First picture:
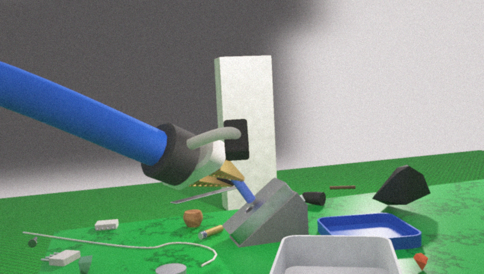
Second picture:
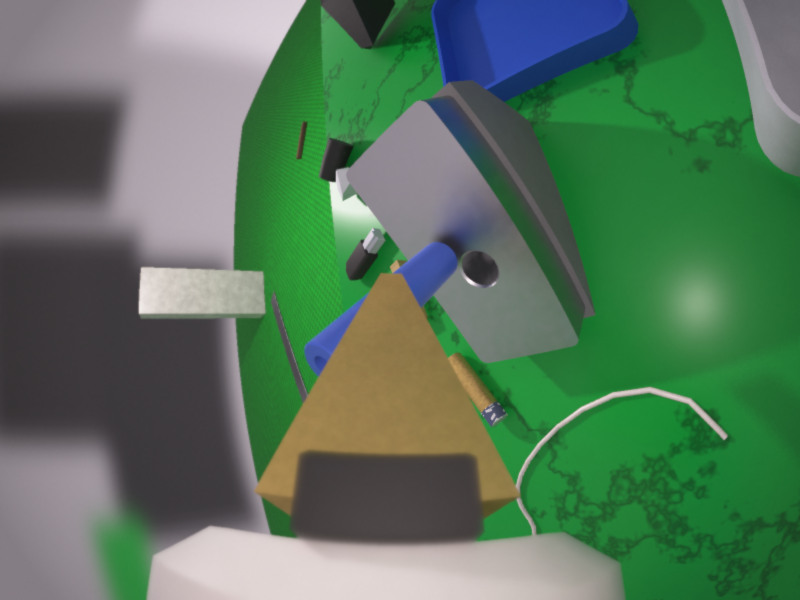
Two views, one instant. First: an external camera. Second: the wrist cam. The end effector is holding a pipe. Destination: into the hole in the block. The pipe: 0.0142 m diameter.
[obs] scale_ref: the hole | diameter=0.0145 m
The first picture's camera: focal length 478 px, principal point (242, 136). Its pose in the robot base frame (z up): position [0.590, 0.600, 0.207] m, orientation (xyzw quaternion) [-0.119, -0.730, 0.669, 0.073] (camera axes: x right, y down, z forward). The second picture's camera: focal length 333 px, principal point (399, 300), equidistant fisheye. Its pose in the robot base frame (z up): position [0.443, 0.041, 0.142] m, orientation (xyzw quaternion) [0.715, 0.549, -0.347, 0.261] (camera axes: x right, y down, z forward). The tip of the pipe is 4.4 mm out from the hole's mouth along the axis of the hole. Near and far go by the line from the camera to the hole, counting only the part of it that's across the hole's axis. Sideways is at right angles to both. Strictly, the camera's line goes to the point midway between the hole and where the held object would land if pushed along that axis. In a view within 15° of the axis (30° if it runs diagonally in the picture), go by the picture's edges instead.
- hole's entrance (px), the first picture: (249, 209)
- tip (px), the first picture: (251, 200)
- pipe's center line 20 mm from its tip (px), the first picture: (243, 189)
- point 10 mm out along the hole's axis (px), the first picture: (244, 203)
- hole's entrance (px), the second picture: (478, 269)
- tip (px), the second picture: (439, 259)
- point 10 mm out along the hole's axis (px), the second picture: (468, 284)
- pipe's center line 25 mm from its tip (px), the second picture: (404, 292)
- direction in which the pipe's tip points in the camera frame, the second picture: [0.53, -0.50, 0.69]
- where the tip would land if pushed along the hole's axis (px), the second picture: (445, 254)
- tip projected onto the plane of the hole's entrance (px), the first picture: (253, 202)
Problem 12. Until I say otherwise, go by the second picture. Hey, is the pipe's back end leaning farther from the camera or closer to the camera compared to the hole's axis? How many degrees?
5° closer
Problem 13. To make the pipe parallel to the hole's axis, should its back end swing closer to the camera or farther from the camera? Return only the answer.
farther
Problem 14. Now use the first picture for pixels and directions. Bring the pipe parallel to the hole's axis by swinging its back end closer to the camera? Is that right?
no
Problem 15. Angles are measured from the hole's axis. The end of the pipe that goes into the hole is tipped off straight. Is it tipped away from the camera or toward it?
away
